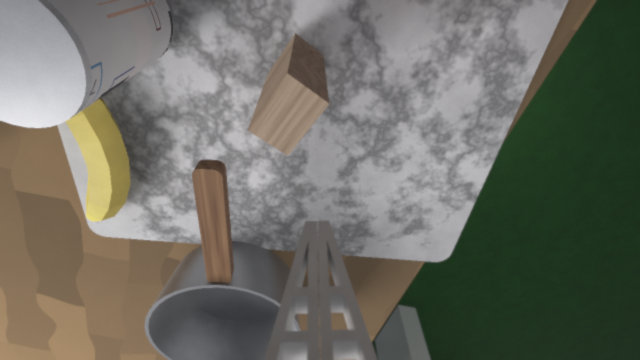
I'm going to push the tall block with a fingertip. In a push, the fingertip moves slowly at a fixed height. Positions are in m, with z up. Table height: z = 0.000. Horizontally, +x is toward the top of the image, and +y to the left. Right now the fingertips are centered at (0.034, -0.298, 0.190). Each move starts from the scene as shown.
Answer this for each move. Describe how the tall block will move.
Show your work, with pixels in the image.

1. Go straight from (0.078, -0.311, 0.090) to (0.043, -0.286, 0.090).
Center of mass: (292, 85)
Path: (339, 33) to (292, 99)
The push is 0.090 m up, and the edge of the base is 0.019 m past the center of mass.
Tipping takes table friction over about 0.2, and most tables have more.
Answer: It starts to tip over.

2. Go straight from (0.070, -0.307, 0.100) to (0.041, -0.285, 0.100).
Center of mass: (292, 85)
Path: (331, 54) to (291, 109)
The push is 0.100 m up, and the edge of the base is 0.019 m past the center of mass.
Tipping takes table friction over about 0.2, and most tables have more.
Answer: It starts to tip over.
